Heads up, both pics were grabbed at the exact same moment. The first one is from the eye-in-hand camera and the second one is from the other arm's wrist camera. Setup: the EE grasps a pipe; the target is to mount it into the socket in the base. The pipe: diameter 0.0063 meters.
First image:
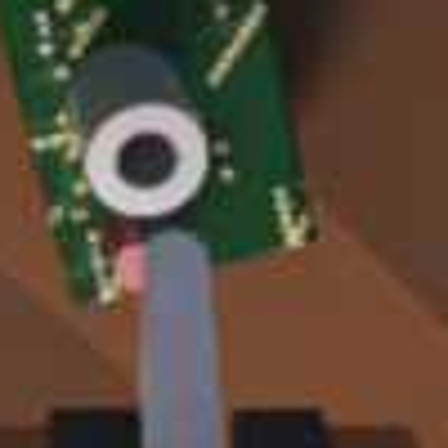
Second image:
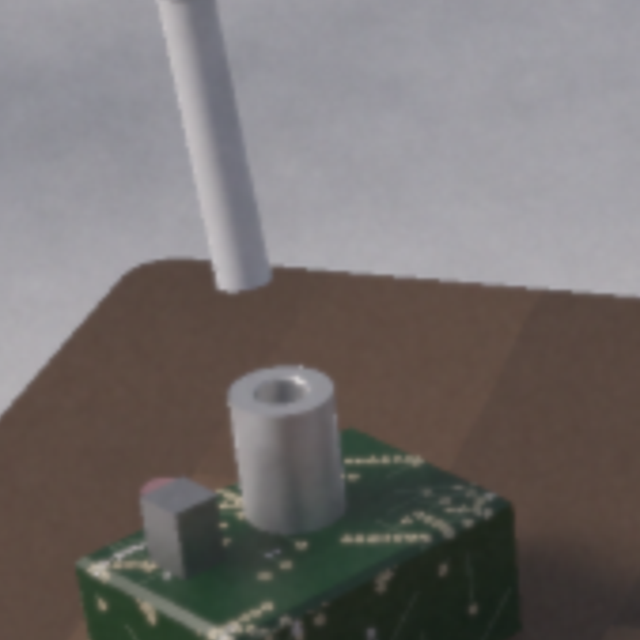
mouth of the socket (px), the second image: (280, 391)
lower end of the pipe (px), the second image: (244, 282)
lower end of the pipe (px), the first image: (174, 260)
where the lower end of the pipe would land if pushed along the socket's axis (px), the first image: (146, 185)
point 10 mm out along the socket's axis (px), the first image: (165, 208)
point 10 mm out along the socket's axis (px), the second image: (271, 314)

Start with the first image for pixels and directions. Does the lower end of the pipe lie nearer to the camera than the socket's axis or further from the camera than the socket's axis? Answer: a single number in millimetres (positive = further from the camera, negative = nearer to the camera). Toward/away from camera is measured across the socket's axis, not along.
2.7

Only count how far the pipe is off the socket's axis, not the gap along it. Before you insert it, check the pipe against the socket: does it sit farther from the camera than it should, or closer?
Farther

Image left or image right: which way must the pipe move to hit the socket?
Image right

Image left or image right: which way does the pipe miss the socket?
Image left
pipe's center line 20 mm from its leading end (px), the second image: (209, 109)
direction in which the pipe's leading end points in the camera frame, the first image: [0.03, -0.30, 0.95]
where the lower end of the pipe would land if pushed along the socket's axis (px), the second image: (259, 397)
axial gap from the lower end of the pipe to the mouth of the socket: 14.9 mm
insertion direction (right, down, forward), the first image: [-0.13, -0.29, 0.95]
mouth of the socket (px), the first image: (147, 161)

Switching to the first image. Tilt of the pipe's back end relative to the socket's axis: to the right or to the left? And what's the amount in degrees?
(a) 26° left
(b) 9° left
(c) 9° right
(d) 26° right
b

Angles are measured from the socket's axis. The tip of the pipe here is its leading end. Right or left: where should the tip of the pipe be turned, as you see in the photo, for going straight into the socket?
left
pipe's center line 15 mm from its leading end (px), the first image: (178, 352)
